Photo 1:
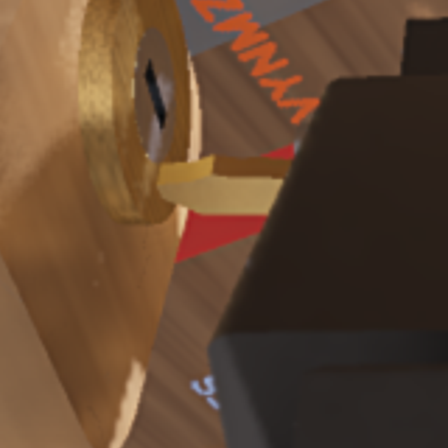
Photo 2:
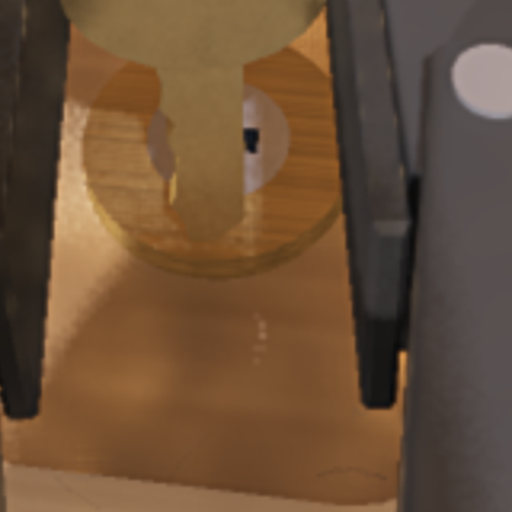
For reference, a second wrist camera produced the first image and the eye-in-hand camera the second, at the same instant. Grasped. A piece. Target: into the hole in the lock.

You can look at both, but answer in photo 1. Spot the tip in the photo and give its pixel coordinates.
(161, 181)
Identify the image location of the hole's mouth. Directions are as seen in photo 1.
(155, 95)
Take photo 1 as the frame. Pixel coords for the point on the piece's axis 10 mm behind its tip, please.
(273, 180)
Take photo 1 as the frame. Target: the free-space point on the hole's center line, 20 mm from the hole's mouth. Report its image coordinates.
(364, 91)
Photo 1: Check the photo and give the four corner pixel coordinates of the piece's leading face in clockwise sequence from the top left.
(161, 164), (166, 178), (162, 198), (156, 184)
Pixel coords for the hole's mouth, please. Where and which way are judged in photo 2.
(218, 137)
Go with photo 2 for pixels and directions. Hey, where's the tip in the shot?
(202, 229)
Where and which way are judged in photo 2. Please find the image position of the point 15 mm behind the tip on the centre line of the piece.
(198, 117)
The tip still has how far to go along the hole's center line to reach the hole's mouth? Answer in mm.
2.8 mm
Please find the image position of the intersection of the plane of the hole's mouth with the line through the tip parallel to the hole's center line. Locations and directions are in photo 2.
(203, 249)
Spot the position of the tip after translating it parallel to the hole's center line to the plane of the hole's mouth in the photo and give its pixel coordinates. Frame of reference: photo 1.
(130, 182)
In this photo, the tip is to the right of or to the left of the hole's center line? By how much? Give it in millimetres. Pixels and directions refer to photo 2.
1.8 mm left
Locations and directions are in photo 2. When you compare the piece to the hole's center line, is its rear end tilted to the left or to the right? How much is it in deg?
1° right
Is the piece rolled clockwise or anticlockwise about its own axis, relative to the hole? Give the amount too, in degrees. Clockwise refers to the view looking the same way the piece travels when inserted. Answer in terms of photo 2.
9° anticlockwise
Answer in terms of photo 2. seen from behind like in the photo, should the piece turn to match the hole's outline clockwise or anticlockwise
clockwise
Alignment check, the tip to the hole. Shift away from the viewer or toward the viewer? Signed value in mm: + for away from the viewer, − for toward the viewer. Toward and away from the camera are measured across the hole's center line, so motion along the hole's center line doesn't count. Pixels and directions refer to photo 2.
11.2
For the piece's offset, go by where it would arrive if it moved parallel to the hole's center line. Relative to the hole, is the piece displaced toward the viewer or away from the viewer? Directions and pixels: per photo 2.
Toward the viewer
